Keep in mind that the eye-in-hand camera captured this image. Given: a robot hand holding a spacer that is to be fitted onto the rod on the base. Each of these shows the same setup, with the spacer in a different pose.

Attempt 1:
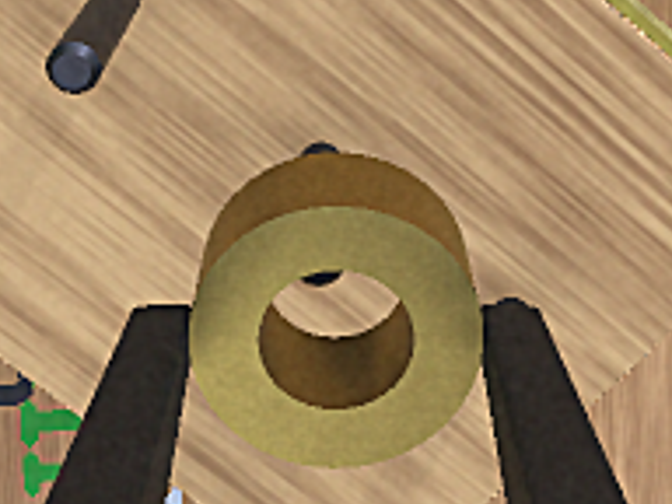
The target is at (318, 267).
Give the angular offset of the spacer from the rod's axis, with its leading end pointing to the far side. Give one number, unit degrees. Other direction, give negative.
0.0
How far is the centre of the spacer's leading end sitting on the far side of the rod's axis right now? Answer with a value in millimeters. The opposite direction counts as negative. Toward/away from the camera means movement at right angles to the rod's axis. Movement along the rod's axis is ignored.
0.0
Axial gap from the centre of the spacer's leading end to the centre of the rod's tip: 1.5 mm

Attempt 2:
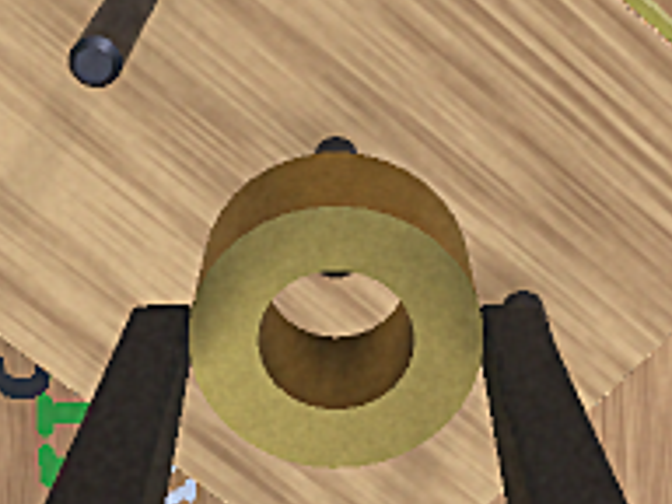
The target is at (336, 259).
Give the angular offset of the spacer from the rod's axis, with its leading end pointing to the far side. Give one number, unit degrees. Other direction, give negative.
0.0
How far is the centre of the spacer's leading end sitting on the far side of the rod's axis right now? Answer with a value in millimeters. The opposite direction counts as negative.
0.0
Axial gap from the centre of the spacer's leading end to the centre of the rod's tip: 3.2 mm

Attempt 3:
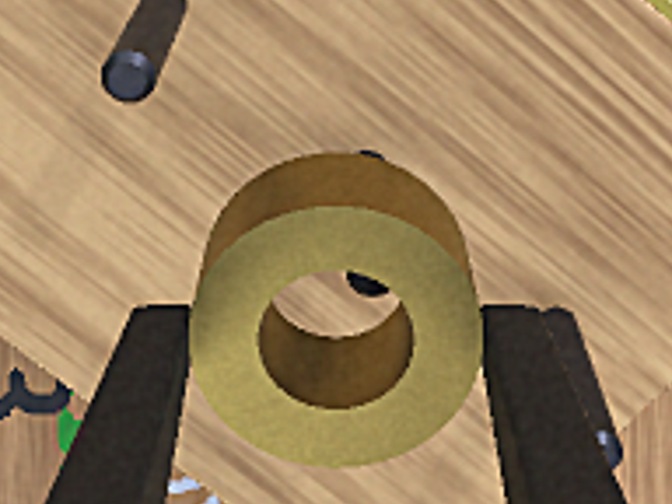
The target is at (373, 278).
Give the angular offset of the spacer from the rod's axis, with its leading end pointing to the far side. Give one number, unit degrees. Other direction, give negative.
0.0
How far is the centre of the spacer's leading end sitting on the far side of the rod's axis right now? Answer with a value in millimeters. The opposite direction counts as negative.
-0.8
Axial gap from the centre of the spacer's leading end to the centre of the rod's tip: 0.2 mm

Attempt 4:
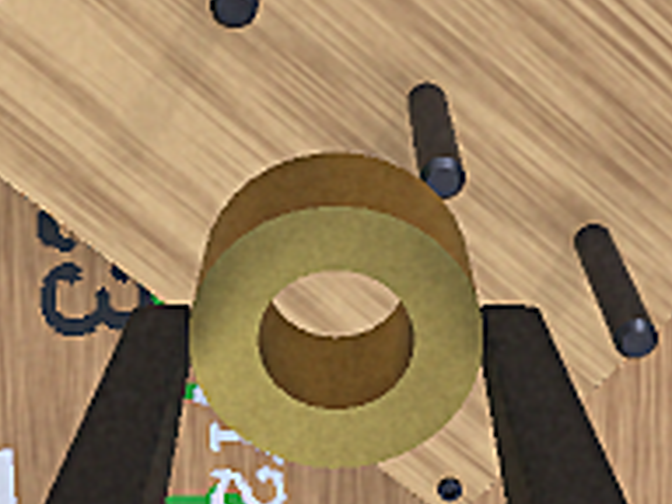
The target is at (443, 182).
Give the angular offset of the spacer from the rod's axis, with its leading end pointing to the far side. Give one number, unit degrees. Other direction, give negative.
0.0
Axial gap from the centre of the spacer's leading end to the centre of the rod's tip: 20.7 mm

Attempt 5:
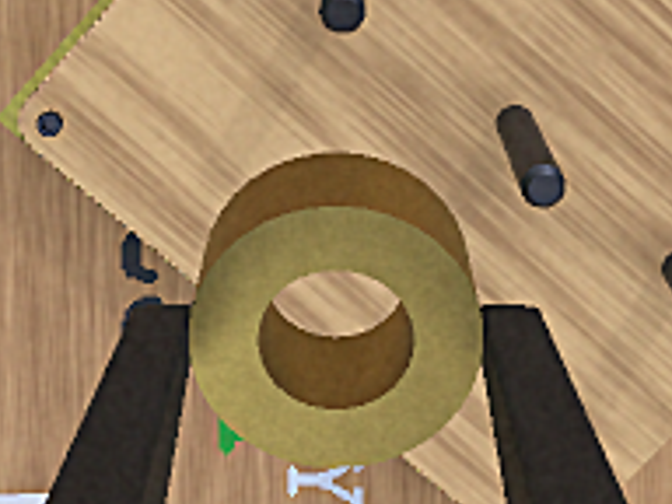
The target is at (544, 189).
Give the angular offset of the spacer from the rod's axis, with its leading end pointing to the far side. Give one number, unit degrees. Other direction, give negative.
-5.4
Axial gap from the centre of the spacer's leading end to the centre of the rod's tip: 23.2 mm

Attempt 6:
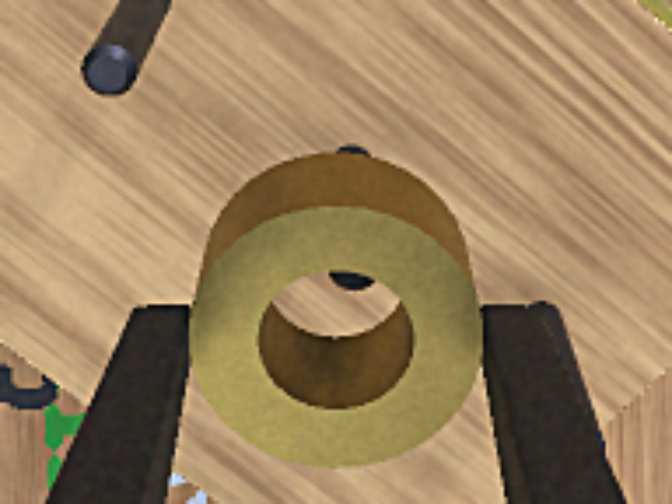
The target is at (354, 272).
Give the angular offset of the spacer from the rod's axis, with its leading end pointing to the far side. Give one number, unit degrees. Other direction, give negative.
0.0
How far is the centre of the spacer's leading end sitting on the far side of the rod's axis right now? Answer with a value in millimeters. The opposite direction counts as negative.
0.1
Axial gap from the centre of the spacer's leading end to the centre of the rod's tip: 0.3 mm

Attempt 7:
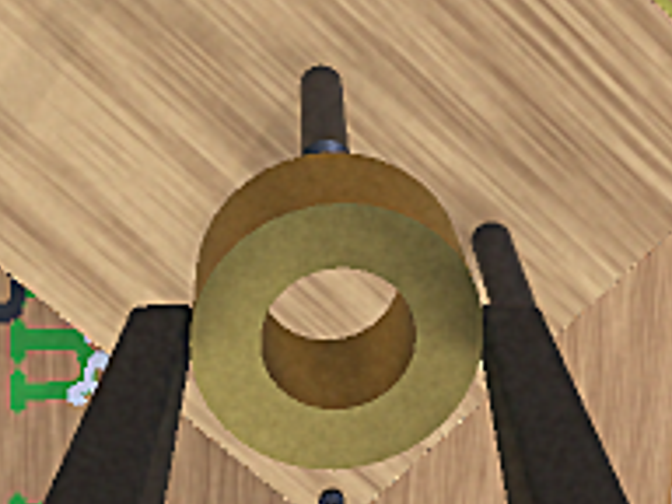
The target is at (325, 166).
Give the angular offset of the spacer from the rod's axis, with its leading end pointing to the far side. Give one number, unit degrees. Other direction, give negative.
0.7
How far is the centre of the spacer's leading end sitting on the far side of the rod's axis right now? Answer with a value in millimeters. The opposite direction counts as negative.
8.1
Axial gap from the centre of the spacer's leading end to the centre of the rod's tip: 11.8 mm

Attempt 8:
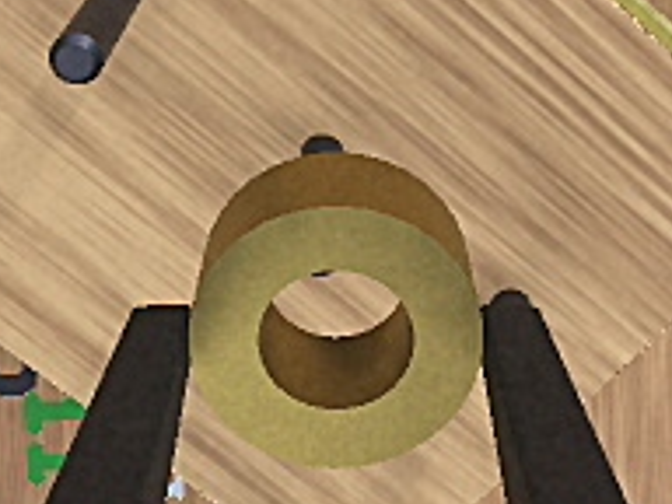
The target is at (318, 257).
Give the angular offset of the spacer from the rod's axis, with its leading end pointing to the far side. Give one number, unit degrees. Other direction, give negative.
0.2
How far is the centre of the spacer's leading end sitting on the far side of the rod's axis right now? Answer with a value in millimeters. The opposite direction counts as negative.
0.5
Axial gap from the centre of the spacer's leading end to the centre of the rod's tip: 2.6 mm
